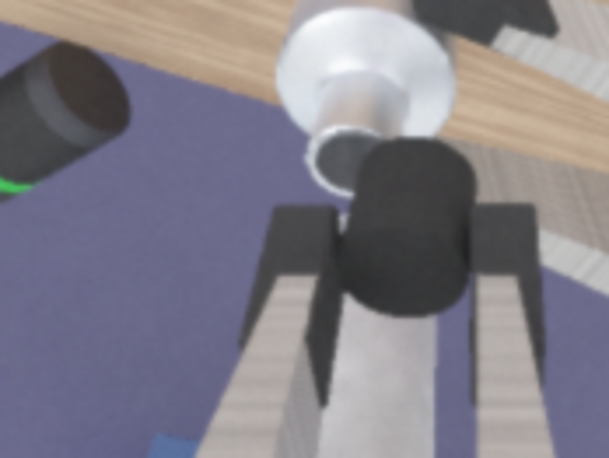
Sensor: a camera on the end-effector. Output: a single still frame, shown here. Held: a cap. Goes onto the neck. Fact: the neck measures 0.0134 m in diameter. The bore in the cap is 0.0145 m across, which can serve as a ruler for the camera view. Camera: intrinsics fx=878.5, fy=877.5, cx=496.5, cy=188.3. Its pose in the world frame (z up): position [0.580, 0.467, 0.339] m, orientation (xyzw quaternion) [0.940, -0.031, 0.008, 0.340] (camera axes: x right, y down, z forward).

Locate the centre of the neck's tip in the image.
(353, 164)

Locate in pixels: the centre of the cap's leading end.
(418, 181)

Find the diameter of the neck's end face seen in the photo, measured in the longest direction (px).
94 px

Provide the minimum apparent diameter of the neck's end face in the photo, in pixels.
70 px

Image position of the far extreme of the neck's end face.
(350, 198)

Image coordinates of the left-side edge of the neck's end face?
(306, 158)

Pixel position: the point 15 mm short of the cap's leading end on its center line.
(405, 256)

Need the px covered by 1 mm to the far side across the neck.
5.3

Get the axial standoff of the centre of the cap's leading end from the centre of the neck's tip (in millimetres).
3.2 mm

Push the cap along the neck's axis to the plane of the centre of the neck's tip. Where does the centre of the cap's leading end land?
(419, 167)

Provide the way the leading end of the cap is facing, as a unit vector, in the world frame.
[0.08, 0.02, -1.00]

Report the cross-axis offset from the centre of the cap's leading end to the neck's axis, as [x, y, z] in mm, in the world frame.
[-9.5, 1.1, -0.2]

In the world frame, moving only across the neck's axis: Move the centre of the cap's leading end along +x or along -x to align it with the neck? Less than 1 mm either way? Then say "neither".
-x

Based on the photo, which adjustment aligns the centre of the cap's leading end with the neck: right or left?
left

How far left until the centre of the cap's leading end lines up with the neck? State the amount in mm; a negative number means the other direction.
9.5

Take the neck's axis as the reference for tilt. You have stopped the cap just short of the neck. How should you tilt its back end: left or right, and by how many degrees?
Right, 3.2°

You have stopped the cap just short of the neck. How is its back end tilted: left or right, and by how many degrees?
Left, 3.2°
